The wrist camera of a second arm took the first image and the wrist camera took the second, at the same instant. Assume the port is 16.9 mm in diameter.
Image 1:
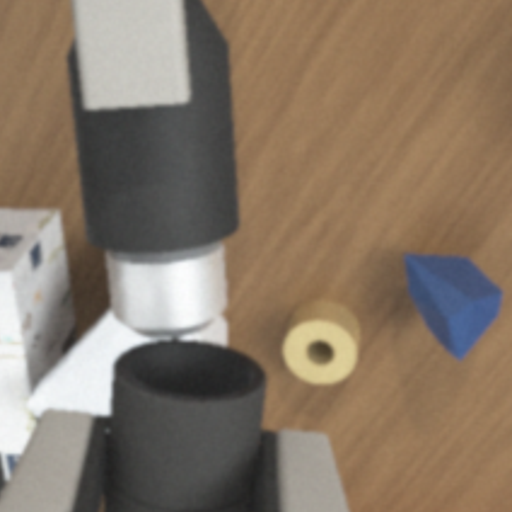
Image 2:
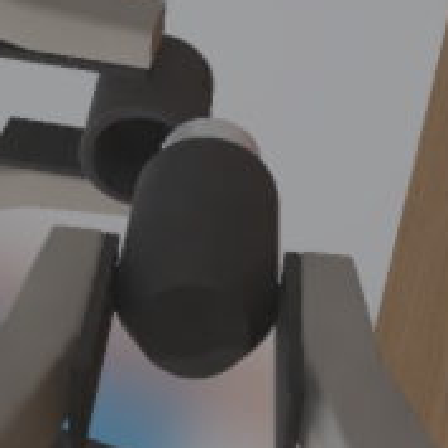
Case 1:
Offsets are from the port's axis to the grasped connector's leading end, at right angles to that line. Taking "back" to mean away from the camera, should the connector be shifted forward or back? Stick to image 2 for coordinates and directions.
back

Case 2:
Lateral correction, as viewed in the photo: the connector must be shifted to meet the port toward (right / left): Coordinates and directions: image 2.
Left

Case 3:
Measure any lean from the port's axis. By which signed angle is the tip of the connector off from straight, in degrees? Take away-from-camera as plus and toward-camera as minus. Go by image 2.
+9°

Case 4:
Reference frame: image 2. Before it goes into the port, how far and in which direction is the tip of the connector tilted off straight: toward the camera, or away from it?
9° away from the camera
